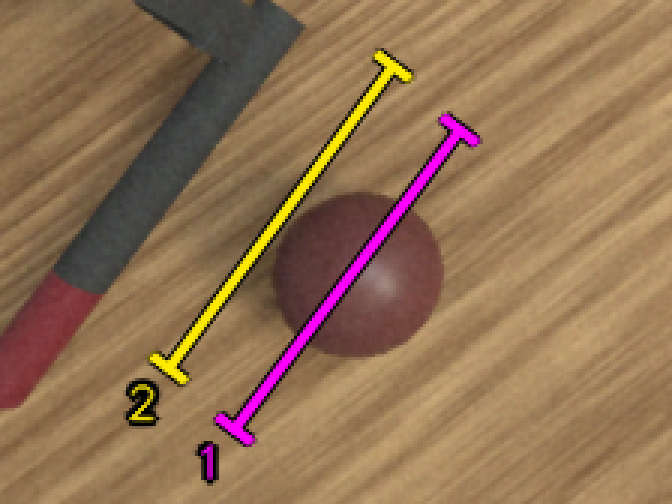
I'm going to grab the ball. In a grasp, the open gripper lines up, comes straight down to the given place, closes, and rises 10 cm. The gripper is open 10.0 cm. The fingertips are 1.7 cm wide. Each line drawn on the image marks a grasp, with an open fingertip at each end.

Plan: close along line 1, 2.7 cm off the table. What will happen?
It's held firmly, and lifts cleanly.
